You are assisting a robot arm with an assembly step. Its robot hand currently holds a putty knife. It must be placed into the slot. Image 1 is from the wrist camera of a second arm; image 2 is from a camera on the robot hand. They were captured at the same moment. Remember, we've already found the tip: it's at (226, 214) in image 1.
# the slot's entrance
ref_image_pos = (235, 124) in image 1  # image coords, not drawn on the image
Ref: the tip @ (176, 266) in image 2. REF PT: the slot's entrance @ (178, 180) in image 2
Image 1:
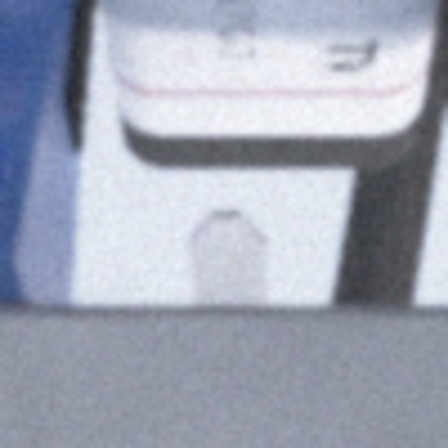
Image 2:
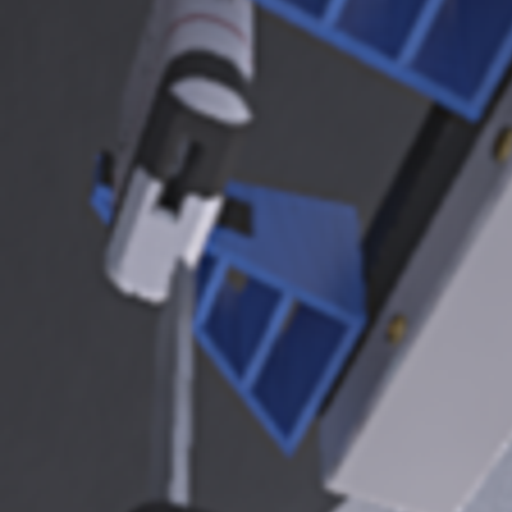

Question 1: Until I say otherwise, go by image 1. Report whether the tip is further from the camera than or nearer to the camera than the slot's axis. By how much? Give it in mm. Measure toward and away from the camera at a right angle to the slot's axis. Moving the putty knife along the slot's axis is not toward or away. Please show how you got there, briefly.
Image 1: tip at (226, 214), slot at (235, 124)
Image 2: tip at (176, 266), slot at (178, 180)
Let g be the gap along the axis, d the offset away from image 1's camera, and s the offset to the right in image 1
s ≈ -1.6 mm
In image 1 it looks 11.5 mm out along the axis: 0.52 g - 0.86 d - 0.01 s = 11.5
In image 2 it looks 0.6 mm across the axis (right is positive): -0.94 d - 0.35 s = 0.6
Solving: g = 22.0 mm, d = 0.0 mm
So: 0.0 mm

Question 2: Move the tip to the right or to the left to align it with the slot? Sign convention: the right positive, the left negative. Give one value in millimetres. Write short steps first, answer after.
Tip at (226, 214), slot at (235, 124)
Gap along the axis ≈ 22.3 mm
Pushed straight in, it lands at (221, 125)
Its miss has a component of 13.5 px to the left
Scale that way ≈ 8.51 px/mm
Offset = 13.5 / 8.51 = 1.6 mm
So: 1.6
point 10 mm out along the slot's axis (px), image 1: (236, 166)
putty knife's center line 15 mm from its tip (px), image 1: (229, 265)
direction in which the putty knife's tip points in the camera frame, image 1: [0.00, -0.62, -0.78]
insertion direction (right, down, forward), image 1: [0.00, -0.61, -0.79]
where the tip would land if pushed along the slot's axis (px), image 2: (182, 170)

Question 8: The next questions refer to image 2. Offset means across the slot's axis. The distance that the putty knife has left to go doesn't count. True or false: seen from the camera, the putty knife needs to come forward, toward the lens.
False

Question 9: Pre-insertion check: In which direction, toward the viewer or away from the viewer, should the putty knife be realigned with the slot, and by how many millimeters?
Away from the viewer, 1.5 mm

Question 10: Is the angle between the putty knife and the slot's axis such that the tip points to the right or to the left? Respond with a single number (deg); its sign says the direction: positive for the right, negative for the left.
-1
